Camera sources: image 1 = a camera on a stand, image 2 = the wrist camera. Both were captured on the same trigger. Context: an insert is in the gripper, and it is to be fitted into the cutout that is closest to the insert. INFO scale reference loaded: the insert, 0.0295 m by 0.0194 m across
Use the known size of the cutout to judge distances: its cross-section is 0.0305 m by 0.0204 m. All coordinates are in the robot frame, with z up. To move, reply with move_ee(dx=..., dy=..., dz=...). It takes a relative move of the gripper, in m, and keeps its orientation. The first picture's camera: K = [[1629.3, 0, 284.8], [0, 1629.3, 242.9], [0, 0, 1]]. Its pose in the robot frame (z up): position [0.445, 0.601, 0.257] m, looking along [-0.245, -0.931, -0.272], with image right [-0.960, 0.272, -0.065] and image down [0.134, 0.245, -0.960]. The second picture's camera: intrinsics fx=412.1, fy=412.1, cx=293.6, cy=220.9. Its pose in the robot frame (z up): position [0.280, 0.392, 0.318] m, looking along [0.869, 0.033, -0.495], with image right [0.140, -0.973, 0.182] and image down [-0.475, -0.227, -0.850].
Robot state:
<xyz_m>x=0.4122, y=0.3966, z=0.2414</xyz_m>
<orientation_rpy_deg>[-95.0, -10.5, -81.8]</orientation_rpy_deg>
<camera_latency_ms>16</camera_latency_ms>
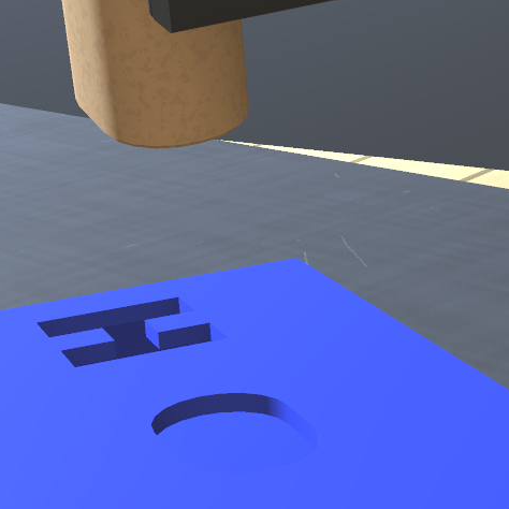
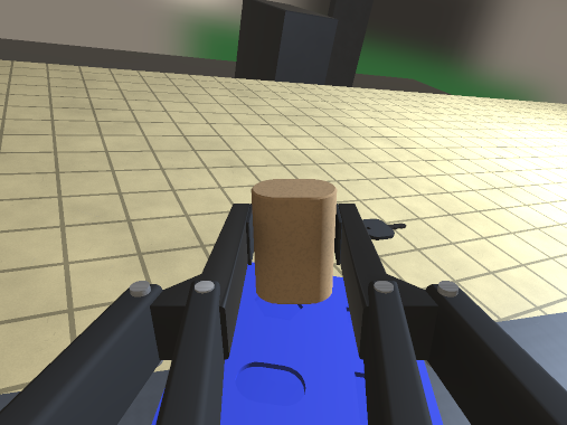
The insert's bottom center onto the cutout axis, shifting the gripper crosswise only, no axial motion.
move_ee(dx=-0.0063, dy=0.0005, dz=0.0000)

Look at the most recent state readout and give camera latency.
16 ms

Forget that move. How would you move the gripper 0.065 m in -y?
move_ee(dx=0.0000, dy=-0.0650, dz=0.0000)
